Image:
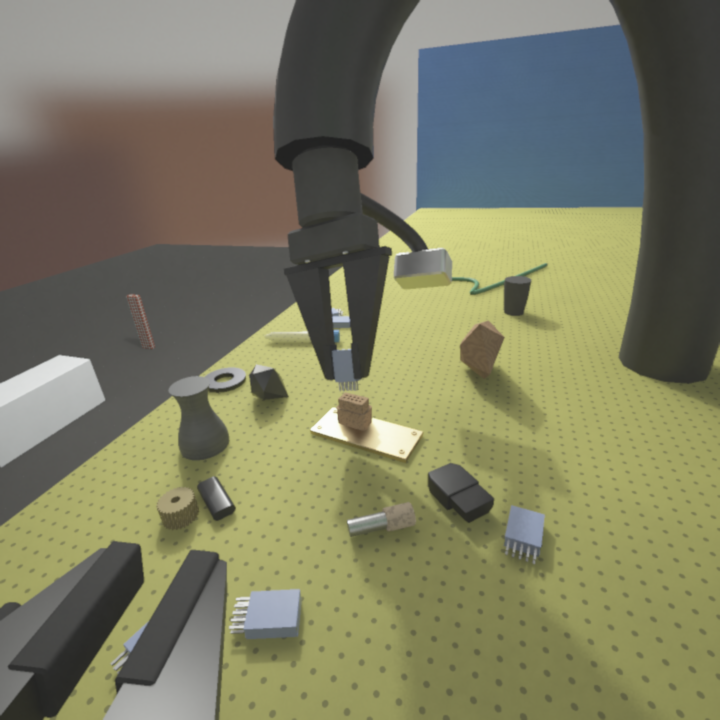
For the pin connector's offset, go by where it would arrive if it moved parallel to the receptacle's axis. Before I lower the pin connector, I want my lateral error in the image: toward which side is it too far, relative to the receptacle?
The left.
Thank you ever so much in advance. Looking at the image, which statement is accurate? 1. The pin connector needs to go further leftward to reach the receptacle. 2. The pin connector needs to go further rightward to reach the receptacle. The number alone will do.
2
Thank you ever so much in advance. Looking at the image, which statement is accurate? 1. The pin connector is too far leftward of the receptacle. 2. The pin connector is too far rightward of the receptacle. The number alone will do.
1
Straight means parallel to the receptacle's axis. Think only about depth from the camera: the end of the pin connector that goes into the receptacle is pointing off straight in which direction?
Toward the camera
